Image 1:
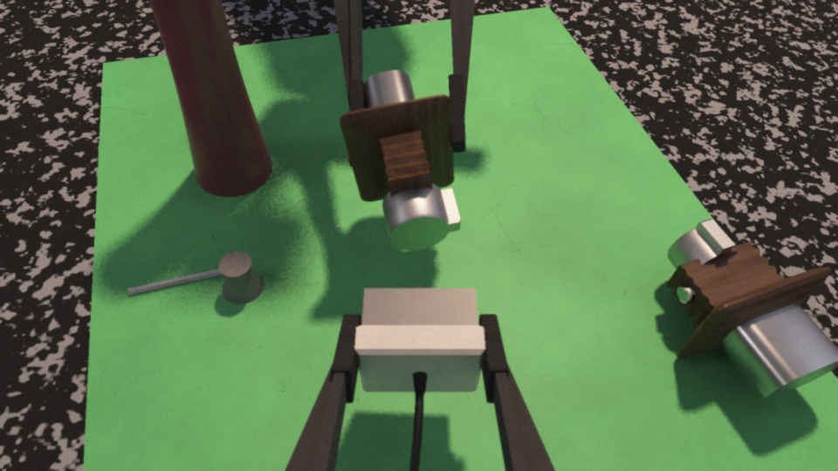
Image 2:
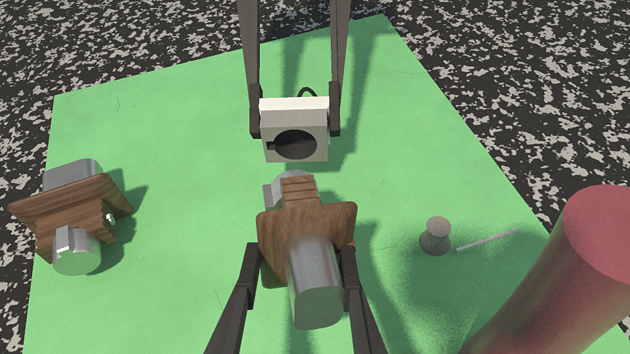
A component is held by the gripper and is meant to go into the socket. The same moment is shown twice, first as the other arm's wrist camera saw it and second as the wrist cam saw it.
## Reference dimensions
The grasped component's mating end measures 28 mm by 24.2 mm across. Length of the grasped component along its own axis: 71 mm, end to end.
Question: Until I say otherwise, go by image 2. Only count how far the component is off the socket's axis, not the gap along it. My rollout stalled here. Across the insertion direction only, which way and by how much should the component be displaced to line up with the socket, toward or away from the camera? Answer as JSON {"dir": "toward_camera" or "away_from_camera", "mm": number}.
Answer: {"dir": "away_from_camera", "mm": 2.6}

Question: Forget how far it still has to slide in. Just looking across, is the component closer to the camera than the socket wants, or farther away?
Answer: closer

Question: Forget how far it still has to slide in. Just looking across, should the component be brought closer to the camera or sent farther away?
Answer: farther away

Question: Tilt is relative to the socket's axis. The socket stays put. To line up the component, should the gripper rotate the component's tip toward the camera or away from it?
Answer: Rotate the tip 6° toward the camera.

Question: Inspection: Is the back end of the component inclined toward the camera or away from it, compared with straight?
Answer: The back end is inclined 6° toward the camera.

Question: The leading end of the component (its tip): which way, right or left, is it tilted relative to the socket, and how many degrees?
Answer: Left, 10°

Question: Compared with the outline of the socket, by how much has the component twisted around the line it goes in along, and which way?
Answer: Clockwise, 5°.

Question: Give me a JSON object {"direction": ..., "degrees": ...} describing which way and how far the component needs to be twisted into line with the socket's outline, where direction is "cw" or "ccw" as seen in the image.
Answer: {"direction": "ccw", "degrees": 5}
